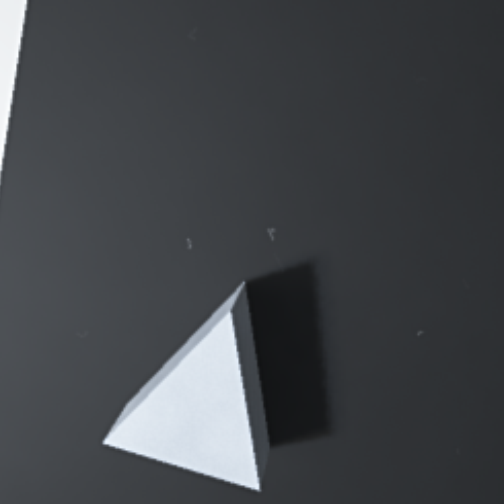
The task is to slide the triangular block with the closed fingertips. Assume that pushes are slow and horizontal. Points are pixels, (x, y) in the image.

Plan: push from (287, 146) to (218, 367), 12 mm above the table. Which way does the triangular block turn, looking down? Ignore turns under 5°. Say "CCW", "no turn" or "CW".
no turn
